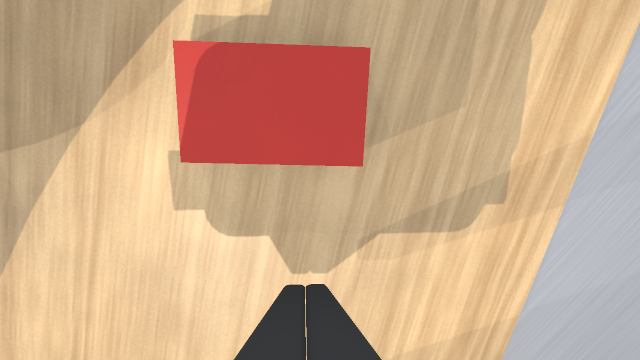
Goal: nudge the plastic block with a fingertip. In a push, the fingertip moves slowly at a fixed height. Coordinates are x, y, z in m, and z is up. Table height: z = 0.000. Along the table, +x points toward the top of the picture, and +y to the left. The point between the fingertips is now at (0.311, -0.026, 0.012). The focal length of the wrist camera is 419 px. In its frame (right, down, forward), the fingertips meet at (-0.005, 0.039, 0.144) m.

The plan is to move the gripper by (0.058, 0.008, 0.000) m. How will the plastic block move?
It slides along with almost no turn.

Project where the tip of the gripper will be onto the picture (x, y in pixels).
(278, 126)
